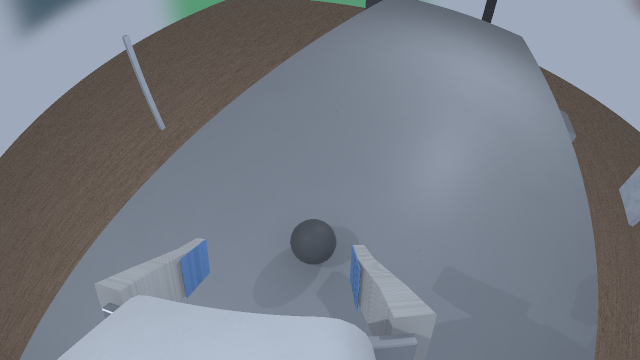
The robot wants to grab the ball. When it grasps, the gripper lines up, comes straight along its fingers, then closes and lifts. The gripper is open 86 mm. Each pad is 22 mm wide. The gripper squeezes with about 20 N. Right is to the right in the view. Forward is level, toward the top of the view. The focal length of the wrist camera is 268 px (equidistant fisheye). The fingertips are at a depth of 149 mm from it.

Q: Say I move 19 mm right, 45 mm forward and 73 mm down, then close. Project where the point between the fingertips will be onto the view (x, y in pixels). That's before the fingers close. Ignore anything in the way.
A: [312, 245]

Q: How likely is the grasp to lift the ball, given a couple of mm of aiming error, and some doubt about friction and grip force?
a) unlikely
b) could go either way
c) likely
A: b
